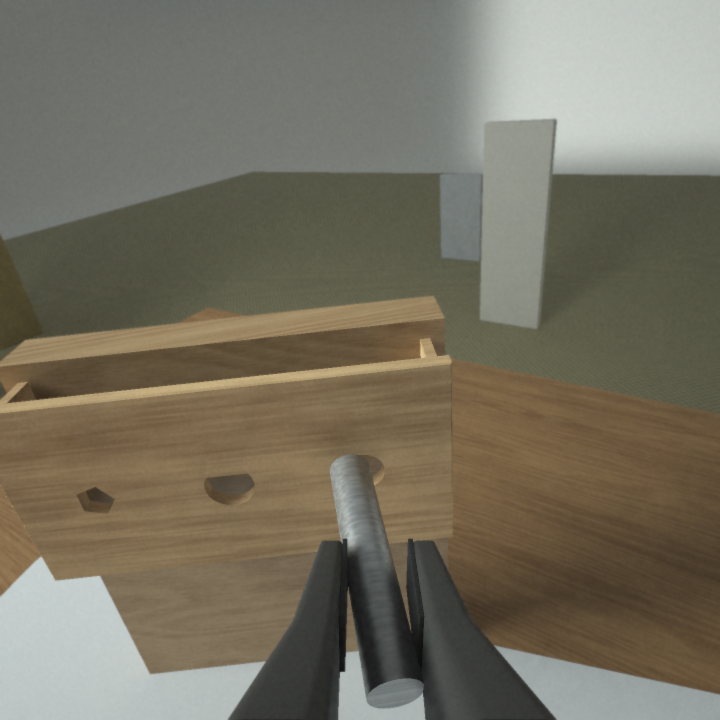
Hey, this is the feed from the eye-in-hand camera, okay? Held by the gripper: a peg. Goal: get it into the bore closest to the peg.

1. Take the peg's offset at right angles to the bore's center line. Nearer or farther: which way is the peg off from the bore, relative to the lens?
Nearer
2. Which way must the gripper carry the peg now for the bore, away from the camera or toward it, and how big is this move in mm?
Away from the camera, 6.1 mm.
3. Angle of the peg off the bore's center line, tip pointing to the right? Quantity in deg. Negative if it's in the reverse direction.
-6
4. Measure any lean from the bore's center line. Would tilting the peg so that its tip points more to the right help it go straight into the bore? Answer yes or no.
yes
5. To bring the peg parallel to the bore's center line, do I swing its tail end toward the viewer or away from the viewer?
Toward
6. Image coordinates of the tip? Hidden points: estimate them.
[349, 468]
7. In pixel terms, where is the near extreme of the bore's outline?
[362, 455]
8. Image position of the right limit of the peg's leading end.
[369, 465]
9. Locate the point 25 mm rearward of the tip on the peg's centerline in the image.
[365, 545]
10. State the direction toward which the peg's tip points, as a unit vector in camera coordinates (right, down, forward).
[-0.16, -0.55, 0.82]
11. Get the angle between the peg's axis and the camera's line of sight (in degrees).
46
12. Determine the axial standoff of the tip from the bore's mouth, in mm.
5.4
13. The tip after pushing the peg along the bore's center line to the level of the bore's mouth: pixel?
[348, 456]
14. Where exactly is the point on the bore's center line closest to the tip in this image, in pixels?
[364, 484]
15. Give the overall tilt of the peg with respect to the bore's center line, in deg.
8
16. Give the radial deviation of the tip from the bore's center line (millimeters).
7.2
